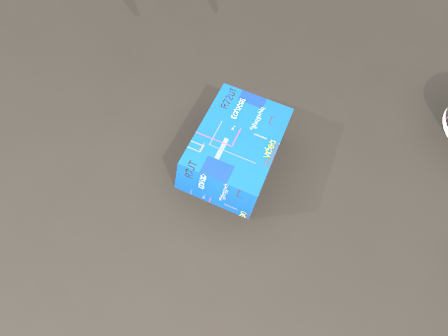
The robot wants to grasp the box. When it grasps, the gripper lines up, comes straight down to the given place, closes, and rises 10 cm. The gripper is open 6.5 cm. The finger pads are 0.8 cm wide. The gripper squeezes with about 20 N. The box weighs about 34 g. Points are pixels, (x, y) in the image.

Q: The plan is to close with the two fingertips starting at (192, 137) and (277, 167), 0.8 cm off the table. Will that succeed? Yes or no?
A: Yes
